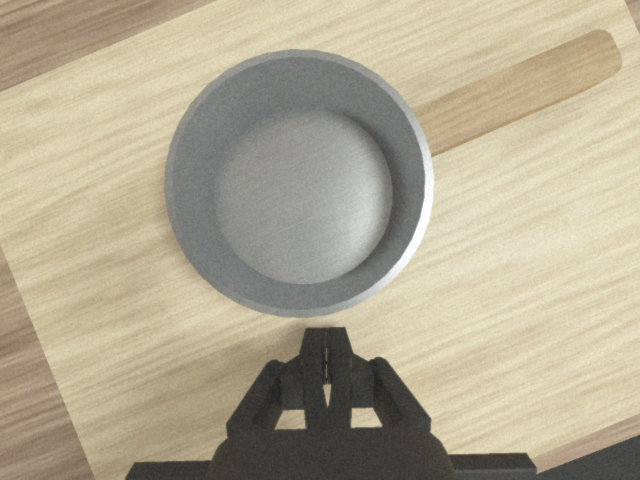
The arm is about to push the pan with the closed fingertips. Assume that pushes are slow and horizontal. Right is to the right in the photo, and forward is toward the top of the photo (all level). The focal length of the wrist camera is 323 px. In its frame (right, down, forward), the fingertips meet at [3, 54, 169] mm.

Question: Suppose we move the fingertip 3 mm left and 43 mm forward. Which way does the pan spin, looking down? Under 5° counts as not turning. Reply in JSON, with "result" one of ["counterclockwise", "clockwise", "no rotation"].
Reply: {"result": "no rotation"}

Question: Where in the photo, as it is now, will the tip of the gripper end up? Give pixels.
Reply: [320, 259]

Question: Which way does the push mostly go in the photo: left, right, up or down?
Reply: up

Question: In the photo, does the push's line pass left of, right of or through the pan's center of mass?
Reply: Through it
